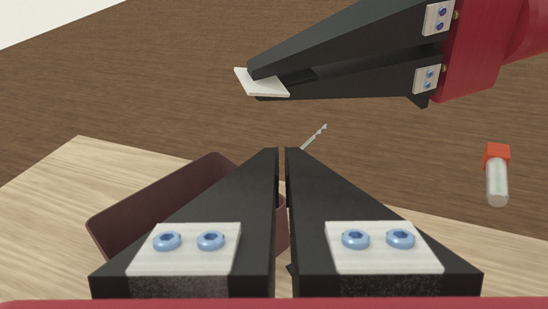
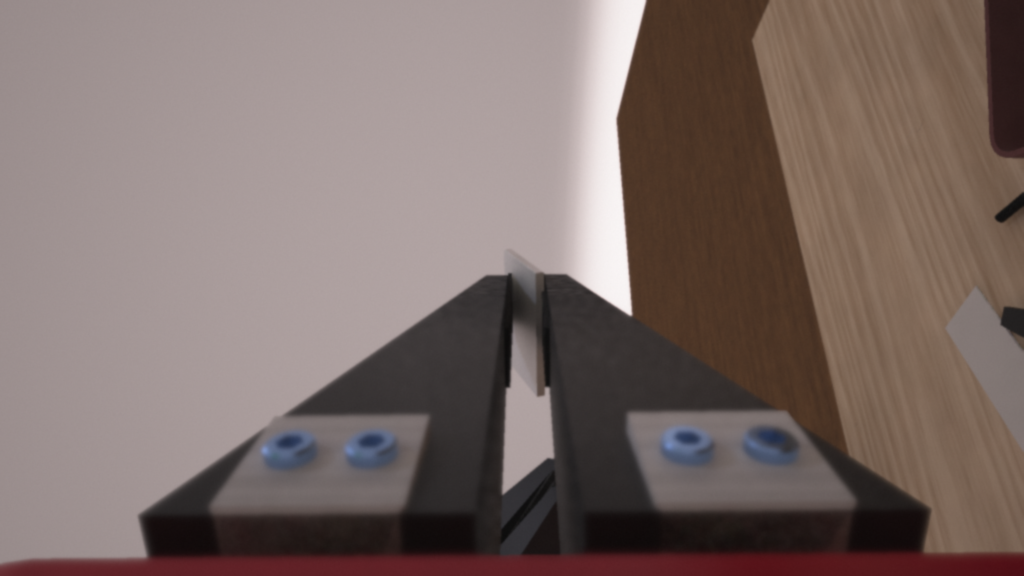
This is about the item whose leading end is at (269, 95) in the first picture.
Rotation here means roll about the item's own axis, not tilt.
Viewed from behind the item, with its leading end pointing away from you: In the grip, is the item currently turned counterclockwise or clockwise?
Counterclockwise
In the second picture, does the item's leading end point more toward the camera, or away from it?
Away
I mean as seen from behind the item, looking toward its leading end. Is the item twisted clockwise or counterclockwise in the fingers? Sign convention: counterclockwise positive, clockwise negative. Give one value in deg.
+19
